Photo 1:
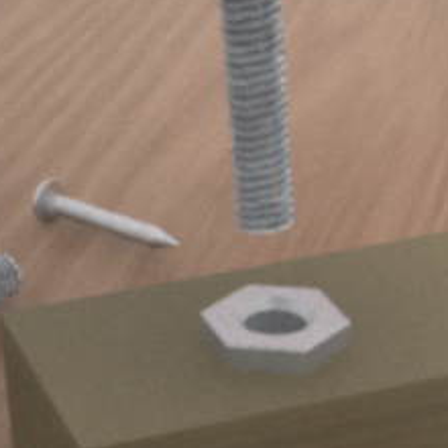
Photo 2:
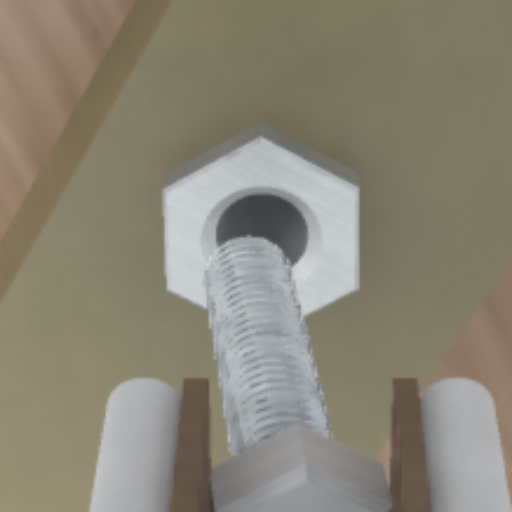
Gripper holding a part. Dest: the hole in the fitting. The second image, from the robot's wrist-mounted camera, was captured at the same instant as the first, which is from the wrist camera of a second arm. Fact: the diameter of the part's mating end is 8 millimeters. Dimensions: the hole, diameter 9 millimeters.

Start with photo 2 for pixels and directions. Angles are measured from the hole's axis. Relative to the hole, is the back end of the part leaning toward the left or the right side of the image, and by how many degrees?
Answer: Toward the right side, 7 degrees
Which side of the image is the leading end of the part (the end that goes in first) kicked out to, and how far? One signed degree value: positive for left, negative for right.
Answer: 7°
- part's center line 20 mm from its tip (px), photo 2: (270, 387)
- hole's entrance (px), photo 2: (261, 241)
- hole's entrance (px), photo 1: (275, 315)
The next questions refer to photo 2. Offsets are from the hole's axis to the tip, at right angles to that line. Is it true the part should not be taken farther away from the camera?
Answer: No
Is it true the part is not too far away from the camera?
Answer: Yes
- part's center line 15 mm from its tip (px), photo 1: (257, 109)
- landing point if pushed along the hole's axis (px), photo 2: (250, 201)
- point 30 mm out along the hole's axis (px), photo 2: (255, 400)
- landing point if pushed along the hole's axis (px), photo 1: (262, 328)
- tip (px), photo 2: (247, 274)
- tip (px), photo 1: (265, 224)
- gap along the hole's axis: 15 mm
